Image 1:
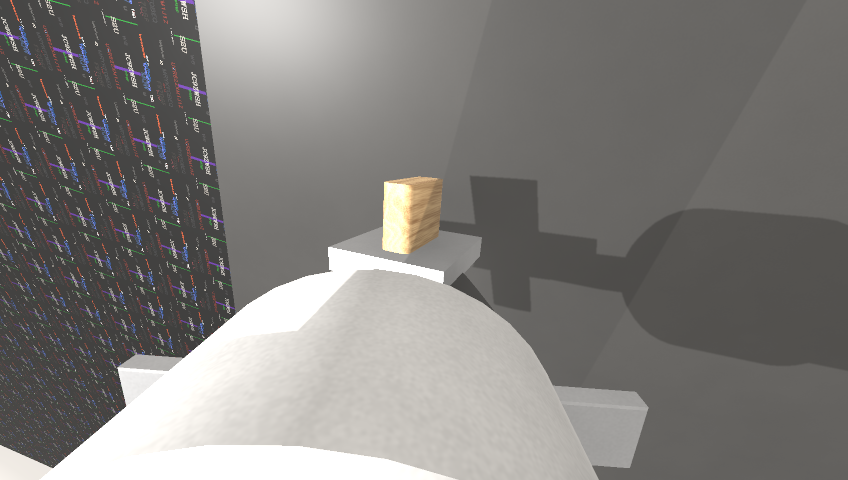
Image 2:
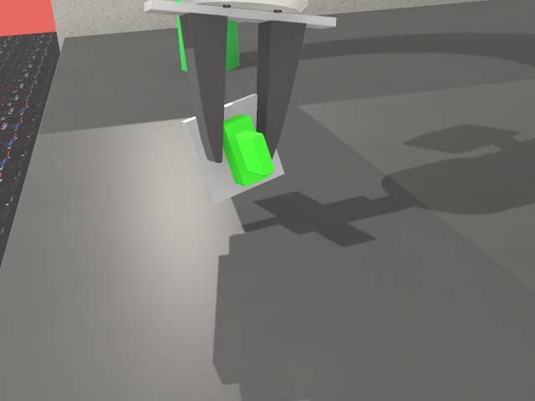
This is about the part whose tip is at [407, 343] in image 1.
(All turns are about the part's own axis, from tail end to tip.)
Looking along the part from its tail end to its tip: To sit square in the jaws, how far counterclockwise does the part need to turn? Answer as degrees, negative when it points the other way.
22
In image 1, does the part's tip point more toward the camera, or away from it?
Away
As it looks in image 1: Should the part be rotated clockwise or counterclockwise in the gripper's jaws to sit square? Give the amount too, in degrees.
22 deg counterclockwise
